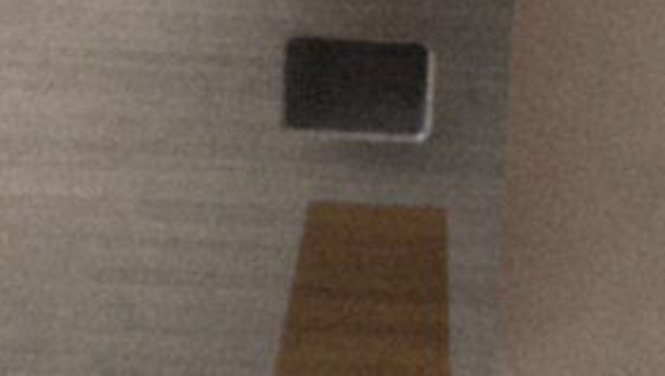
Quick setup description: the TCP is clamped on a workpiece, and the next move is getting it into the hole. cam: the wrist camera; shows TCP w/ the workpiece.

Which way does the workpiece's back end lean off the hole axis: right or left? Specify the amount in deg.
0°
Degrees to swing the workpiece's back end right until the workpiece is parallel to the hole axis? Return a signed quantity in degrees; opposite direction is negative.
0
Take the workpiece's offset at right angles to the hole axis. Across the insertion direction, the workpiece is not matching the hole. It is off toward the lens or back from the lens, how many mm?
Back from the lens, 9 mm.
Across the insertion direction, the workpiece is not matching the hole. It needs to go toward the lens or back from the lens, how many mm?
Toward the lens, 9 mm.
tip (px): [375, 244]
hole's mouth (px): [355, 88]
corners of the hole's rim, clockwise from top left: [284, 38], [430, 45], [425, 138], [282, 131]
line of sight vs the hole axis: 21°
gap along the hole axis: 12 mm
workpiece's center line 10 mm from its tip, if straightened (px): [370, 305]
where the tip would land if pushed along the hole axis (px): [380, 183]
